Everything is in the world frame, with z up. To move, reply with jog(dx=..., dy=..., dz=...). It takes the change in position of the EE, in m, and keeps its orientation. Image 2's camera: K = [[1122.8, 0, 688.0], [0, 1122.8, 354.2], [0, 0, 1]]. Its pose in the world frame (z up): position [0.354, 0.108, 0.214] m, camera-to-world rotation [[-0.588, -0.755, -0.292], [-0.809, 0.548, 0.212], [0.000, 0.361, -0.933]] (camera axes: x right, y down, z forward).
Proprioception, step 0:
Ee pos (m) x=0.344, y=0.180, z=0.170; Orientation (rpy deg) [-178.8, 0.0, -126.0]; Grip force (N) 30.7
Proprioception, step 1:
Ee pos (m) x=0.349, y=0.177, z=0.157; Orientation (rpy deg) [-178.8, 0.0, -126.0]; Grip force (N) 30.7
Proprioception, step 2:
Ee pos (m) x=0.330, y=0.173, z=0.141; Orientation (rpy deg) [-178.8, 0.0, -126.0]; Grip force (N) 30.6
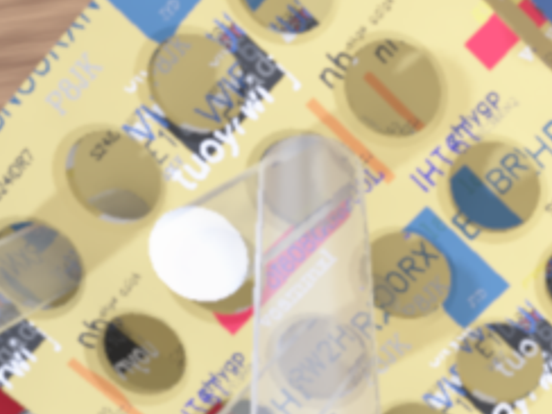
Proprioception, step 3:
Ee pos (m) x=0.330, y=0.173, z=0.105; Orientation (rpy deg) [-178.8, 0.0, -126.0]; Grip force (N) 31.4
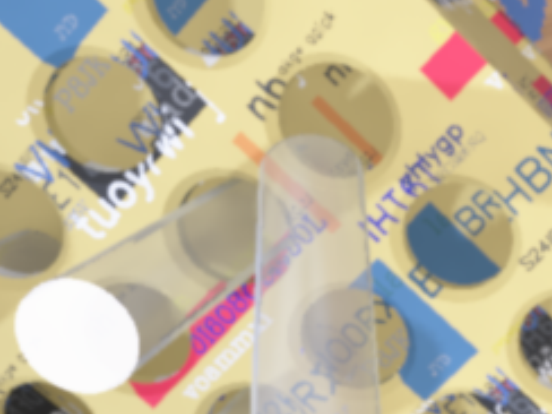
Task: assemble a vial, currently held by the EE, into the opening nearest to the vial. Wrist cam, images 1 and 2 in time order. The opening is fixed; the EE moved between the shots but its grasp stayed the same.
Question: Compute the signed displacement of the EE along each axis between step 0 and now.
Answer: x=-0.014, y=-0.007, z=-0.065
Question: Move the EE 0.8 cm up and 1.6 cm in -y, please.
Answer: jog(dx=0.000, dy=-0.016, dz=0.008)
